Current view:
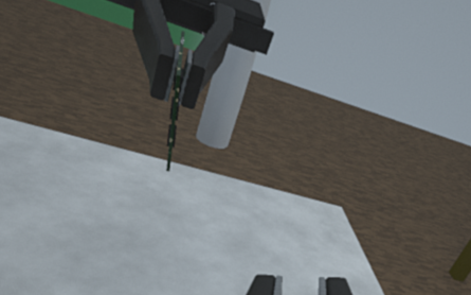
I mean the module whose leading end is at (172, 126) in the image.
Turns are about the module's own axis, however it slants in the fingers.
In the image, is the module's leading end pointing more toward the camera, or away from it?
toward
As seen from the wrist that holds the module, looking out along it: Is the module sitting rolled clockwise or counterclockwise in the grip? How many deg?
8 degrees clockwise
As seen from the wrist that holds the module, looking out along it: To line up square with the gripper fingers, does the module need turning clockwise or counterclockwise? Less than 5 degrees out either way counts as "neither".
counterclockwise
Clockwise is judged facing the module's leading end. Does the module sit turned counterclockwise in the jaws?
yes
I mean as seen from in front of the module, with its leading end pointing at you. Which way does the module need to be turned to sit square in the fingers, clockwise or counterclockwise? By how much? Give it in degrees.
8 degrees clockwise
